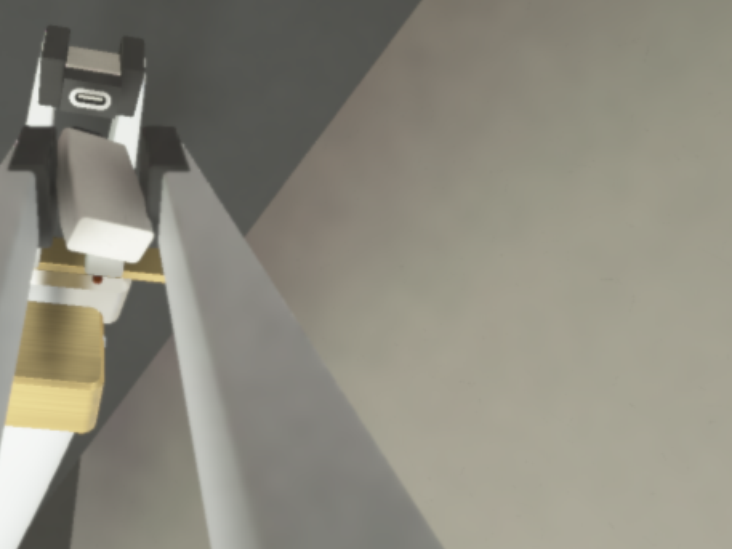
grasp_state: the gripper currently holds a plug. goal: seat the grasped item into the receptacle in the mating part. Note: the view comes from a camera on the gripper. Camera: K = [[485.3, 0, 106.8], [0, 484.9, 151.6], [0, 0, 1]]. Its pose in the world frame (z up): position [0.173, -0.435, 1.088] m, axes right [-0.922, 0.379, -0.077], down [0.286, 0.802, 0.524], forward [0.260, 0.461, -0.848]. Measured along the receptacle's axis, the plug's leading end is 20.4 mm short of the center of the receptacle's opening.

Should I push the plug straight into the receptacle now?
No. Tilt the plug's back end 8.3 degrees left, pivoting on its tip. Twist it 13.7 degrees counterclockwise, as seen from its back end. Move the plug 0.8 mm right and 1.3 mm away from the camera. Then push it straight in.
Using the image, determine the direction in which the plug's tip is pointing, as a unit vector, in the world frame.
[0.20, -0.12, -0.97]
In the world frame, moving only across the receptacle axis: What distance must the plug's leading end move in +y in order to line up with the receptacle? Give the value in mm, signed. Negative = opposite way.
1.5
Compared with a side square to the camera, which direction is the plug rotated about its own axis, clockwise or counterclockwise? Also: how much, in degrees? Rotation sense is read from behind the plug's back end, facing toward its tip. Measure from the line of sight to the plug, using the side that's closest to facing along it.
clockwise, 33.6 degrees
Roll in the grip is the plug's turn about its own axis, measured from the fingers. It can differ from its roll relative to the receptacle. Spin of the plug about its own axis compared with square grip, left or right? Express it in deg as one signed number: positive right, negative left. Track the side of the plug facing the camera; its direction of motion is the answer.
23.2
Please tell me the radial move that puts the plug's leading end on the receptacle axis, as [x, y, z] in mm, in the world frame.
[-0.1, 1.5, -0.1]
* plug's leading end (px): (85, 133)
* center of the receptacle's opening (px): (90, 99)
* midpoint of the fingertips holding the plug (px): (99, 163)
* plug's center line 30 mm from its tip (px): (105, 218)
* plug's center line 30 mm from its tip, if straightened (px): (81, 218)
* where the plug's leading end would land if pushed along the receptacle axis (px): (87, 94)
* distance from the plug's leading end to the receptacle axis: 1.5 mm
